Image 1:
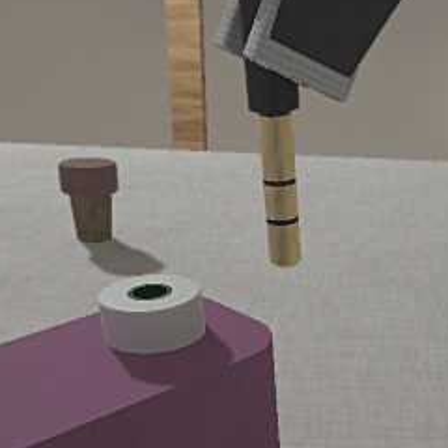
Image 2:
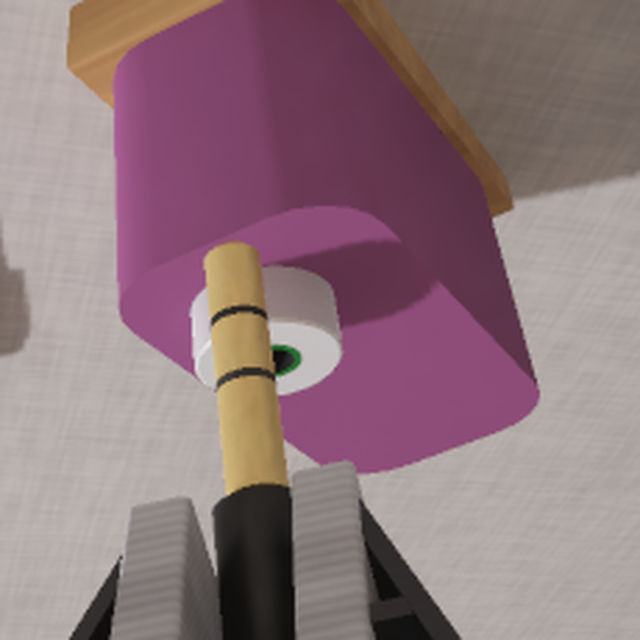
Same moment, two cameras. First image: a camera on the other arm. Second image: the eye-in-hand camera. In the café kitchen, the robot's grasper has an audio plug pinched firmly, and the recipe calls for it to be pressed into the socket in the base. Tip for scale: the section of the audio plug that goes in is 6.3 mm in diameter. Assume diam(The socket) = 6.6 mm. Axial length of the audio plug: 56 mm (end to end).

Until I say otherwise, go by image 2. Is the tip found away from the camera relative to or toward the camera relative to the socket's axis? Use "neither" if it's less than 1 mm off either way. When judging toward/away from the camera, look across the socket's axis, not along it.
Toward
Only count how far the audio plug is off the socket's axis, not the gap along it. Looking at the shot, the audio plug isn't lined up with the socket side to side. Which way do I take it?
Right
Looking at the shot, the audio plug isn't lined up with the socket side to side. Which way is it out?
Left
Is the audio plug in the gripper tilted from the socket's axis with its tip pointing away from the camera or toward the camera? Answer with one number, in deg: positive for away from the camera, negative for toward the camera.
-1.1
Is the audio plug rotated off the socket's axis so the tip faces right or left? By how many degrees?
Left, 0.6 degrees
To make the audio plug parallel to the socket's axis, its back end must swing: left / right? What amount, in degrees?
Left, 0.6 degrees
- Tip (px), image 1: (285, 264)
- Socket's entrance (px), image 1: (149, 292)
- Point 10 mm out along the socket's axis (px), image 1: (142, 241)
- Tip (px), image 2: (231, 252)
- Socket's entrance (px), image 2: (269, 361)
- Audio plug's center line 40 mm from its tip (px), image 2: (271, 610)
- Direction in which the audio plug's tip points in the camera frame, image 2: [-0.15, -0.72, 0.67]
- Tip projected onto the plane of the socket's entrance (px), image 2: (230, 244)
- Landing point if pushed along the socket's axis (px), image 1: (286, 269)
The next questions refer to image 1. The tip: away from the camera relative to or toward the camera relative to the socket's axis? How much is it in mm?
Away, 6.7 mm
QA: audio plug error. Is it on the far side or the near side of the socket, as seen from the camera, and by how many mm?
Far side, 6.7 mm
